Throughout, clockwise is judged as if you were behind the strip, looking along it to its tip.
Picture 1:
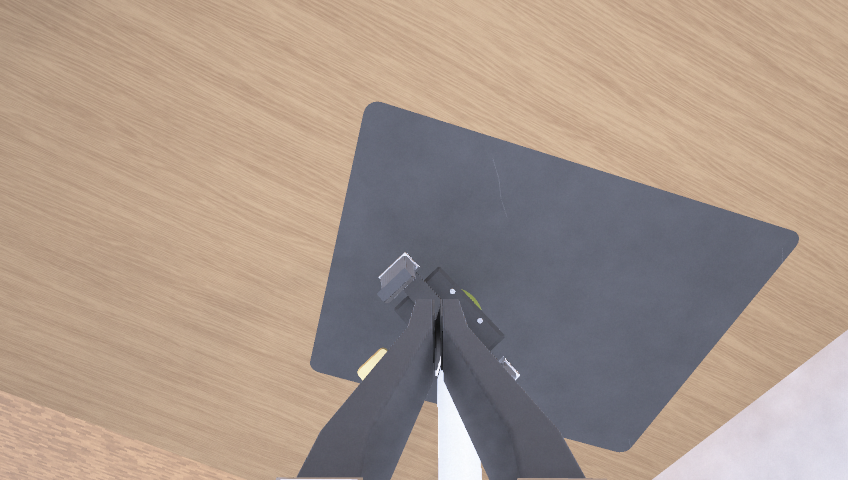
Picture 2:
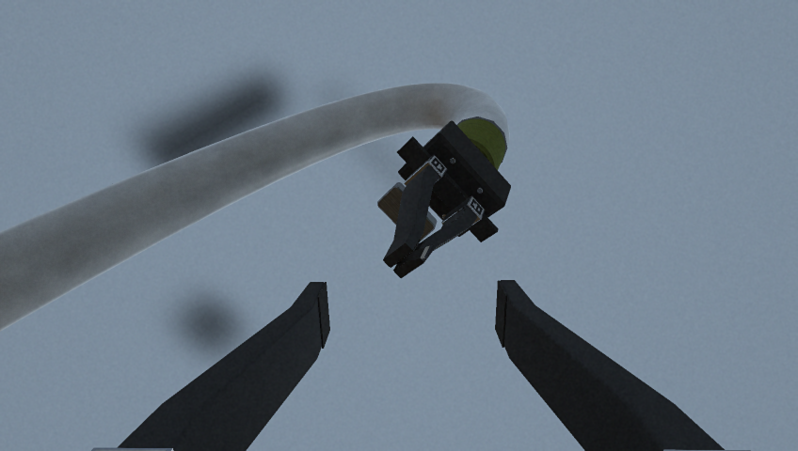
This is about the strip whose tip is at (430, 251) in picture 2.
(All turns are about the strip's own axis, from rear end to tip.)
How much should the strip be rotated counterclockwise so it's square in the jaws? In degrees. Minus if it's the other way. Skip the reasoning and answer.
15
